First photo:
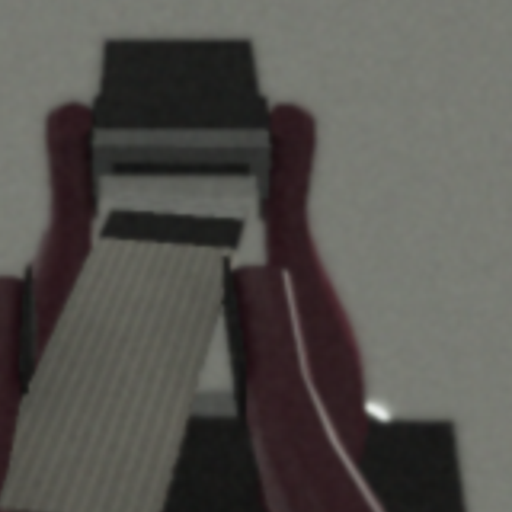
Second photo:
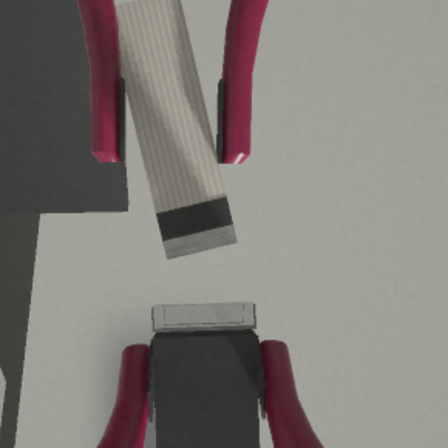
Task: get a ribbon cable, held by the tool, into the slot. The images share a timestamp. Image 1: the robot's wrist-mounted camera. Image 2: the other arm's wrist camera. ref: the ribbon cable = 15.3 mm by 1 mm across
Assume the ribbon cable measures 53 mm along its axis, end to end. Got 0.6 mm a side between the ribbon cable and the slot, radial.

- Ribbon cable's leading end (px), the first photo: (183,200)
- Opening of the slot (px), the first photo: (181,172)
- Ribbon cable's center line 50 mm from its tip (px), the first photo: (72,492)
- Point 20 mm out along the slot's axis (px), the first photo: (183,252)
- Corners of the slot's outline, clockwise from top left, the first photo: (112,163), (249,164), (249,181), (113,180)
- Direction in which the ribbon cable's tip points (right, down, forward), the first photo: [0.25, -0.43, 0.87]
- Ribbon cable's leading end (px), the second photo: (202,251)
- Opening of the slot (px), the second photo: (203,304)
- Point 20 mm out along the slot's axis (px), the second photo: (200,208)
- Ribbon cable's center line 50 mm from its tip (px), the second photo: (145,13)
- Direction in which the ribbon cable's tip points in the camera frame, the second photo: [0.23, 0.97, 0.08]
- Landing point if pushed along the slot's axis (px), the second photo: (203,303)
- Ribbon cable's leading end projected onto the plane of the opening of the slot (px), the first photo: (182,158)
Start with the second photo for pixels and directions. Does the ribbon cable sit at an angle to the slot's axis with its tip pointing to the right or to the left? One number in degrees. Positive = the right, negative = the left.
12
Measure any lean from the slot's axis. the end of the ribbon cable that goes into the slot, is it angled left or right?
right
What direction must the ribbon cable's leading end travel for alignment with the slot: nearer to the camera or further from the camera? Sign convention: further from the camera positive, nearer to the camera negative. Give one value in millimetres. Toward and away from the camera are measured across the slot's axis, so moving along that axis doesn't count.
-1.9
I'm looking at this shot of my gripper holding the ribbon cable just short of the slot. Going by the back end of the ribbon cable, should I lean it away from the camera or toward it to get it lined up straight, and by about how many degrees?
Away from the camera, 3°
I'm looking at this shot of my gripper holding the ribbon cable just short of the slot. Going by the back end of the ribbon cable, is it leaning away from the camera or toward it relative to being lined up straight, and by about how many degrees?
Toward the camera, 3°
